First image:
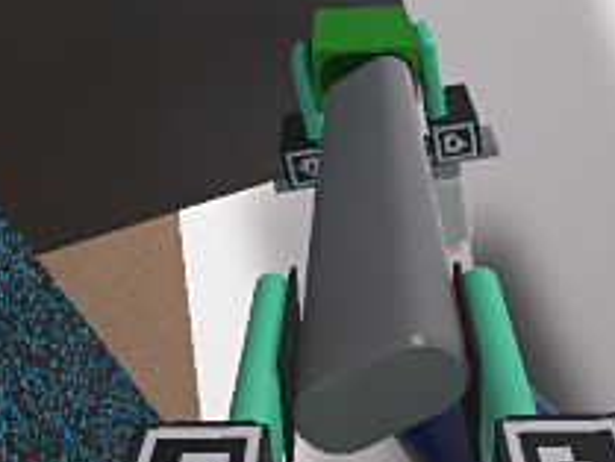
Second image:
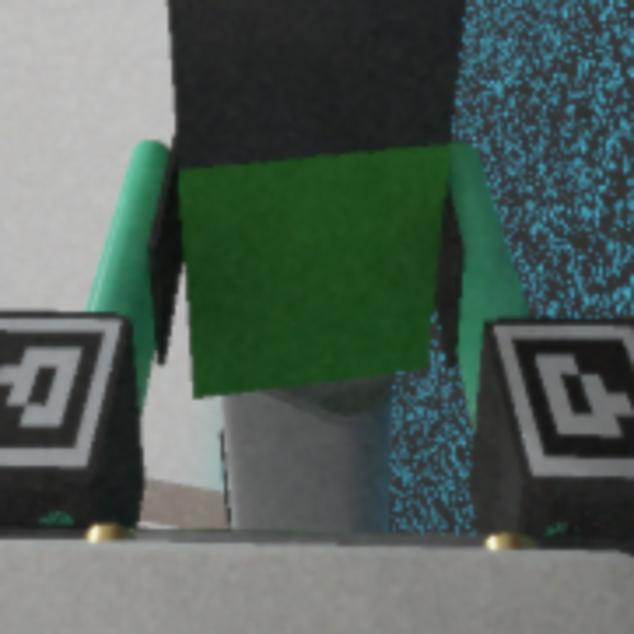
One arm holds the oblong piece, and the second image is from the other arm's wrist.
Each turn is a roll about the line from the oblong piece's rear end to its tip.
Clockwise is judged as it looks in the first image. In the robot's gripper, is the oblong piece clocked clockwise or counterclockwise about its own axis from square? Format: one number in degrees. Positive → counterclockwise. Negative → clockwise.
31
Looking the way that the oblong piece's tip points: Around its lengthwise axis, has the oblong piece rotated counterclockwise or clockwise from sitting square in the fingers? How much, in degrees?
31 degrees counterclockwise
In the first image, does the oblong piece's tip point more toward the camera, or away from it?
Away
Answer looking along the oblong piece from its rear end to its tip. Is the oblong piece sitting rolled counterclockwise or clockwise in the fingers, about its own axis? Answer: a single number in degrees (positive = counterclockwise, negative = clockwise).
31
